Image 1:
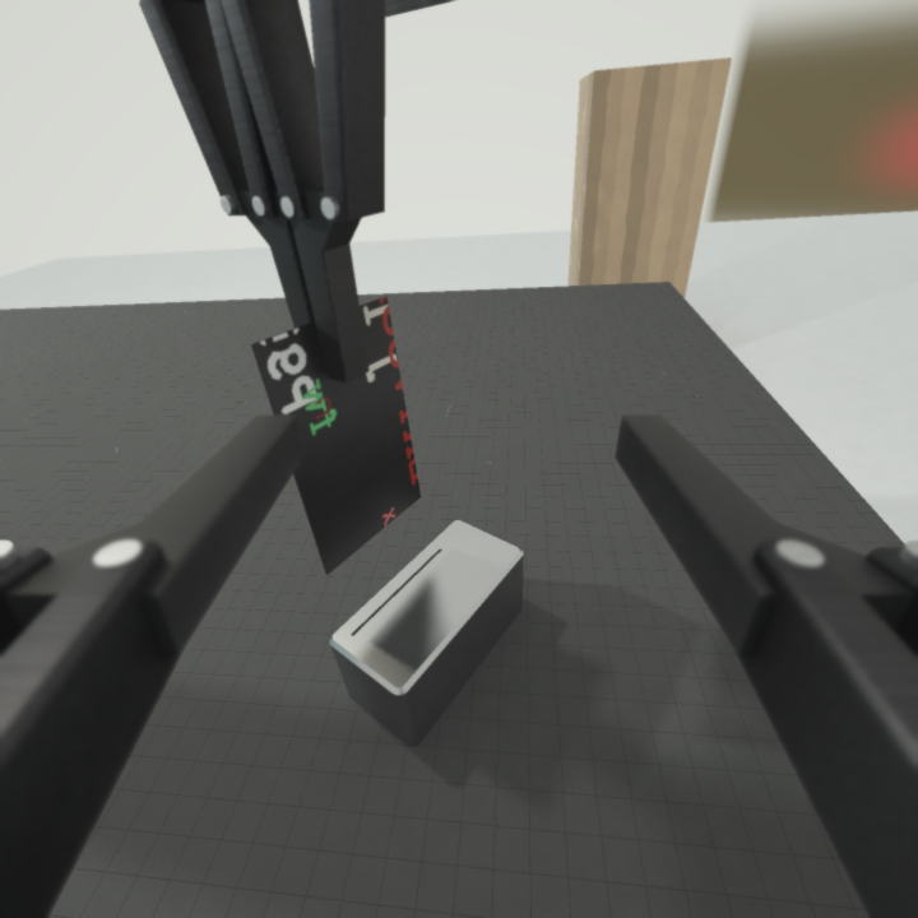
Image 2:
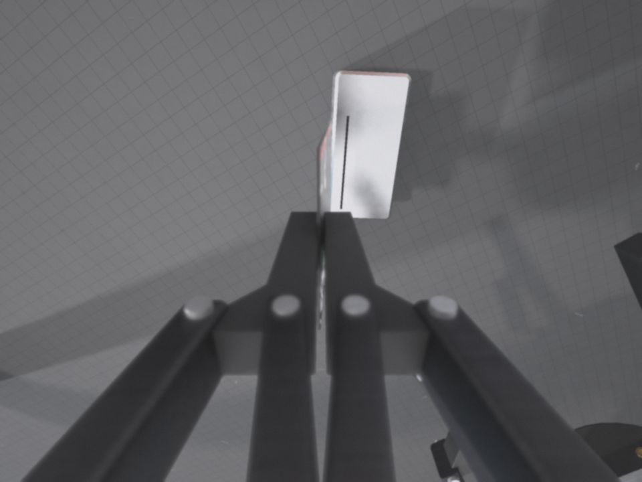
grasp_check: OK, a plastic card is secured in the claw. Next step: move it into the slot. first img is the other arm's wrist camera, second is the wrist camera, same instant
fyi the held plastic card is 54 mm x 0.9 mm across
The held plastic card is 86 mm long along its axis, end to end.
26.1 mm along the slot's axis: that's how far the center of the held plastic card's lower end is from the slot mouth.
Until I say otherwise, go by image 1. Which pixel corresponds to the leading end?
(378,532)
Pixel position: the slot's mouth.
(400,588)
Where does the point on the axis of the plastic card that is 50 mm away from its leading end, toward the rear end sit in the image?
(351,420)
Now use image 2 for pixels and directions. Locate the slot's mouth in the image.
(344,165)
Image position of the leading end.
(330,174)
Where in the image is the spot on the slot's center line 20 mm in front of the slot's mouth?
(346,175)
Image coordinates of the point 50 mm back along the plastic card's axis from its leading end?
(325,207)
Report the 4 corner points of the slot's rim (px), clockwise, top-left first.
(346,117), (349,117), (342,207), (340,207)
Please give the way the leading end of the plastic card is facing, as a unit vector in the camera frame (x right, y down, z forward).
[0.06, -0.43, 0.90]
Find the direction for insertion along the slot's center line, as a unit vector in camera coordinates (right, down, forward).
[0.00, -0.46, 0.89]
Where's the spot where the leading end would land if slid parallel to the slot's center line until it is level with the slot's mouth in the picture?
(329,161)
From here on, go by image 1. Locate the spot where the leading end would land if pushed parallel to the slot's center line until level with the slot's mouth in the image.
(388,576)
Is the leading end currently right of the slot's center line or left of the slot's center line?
left
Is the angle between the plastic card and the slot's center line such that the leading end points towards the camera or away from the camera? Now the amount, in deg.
towards, 4 degrees
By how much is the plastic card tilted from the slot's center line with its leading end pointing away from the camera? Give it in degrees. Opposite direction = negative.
-4
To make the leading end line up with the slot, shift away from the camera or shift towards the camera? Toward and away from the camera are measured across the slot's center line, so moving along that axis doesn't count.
towards
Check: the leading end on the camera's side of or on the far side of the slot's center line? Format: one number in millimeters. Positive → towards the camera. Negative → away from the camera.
-8.2
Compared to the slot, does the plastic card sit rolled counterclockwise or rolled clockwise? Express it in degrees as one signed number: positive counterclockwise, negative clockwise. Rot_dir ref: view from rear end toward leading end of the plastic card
2
